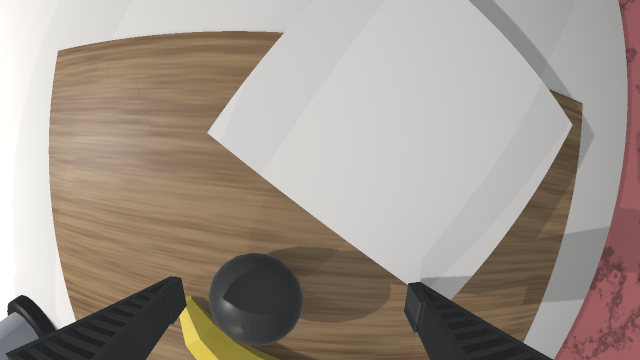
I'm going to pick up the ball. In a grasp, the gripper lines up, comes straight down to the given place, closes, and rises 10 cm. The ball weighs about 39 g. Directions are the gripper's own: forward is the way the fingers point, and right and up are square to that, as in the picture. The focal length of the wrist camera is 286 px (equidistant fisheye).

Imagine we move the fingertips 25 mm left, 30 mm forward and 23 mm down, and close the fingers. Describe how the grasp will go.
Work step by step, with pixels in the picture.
Open fingertips: (174, 295) and (337, 306)
Their height above the table: 26 mm
Way in: clear.
The fingers overlap it by 23 mm from their tips.
Width at the pads: 49 mm
Once gripped, the pads press on it about 10° from head-on.
Weight: about 39 g
Center of mass: (255, 299), 2 mm horizontally from the middle of where it's gripped
The pads can hold that.
Answer: It's held firmly, and lifts cleanly.

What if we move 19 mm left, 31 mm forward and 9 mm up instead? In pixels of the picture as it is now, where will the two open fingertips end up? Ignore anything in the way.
(174, 242) and (352, 249)

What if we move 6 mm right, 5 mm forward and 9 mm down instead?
(204, 304) and (413, 307)

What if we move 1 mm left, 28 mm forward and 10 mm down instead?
(207, 281) and (386, 285)

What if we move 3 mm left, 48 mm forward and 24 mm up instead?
(210, 209) and (379, 210)
